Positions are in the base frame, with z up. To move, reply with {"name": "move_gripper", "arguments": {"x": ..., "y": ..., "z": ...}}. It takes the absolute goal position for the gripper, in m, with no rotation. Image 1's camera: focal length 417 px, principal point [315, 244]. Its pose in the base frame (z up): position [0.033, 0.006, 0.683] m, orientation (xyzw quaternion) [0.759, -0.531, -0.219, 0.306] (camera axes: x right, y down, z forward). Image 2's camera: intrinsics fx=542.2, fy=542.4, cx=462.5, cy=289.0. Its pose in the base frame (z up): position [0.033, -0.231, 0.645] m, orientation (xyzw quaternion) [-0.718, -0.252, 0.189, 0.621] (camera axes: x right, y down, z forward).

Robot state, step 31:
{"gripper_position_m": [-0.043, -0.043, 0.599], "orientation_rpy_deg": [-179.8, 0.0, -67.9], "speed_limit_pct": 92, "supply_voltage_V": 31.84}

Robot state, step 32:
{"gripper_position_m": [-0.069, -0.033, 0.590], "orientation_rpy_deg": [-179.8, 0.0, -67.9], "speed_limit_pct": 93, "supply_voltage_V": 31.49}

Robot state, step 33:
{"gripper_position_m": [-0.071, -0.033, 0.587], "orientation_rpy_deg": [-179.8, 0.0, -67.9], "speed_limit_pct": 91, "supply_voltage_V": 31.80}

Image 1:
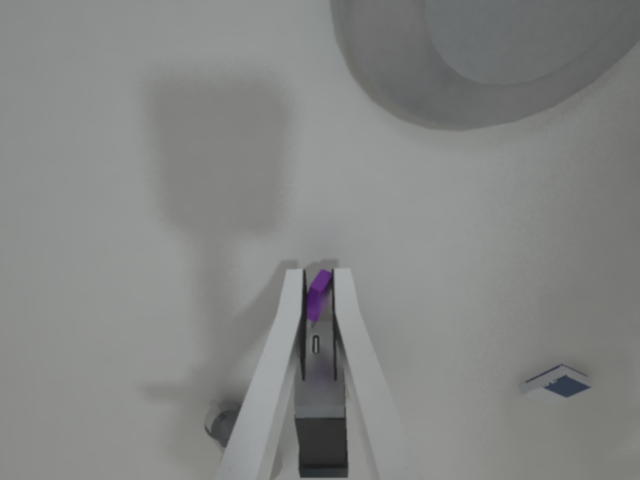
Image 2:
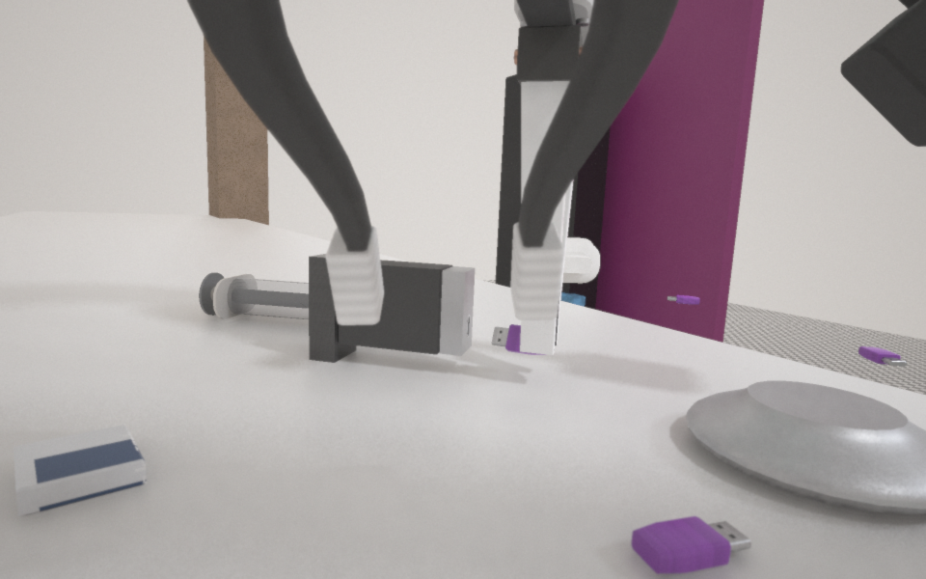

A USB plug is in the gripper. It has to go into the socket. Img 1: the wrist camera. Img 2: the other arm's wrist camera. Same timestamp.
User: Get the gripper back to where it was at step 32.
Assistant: {"name": "move_gripper", "arguments": {"x": -0.069, "y": -0.033, "z": 0.590}}
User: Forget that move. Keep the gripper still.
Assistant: {"name": "move_gripper", "arguments": {"x": -0.071, "y": -0.033, "z": 0.587}}
